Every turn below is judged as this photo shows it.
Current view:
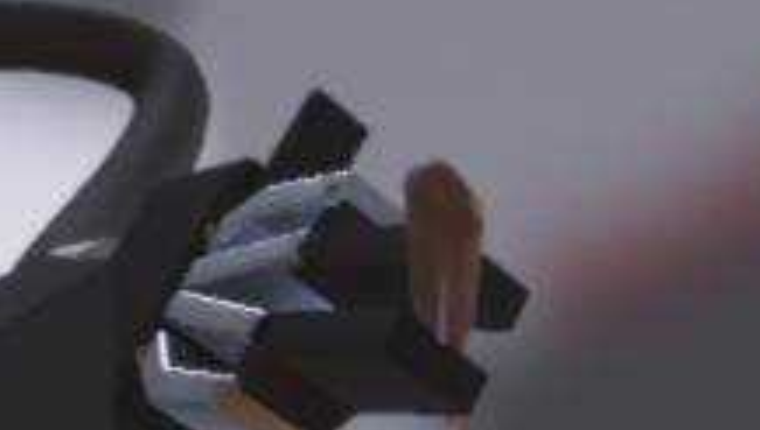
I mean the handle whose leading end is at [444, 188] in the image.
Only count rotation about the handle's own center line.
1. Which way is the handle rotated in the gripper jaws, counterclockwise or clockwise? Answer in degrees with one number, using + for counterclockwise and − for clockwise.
-29.2
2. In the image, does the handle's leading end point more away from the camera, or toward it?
toward
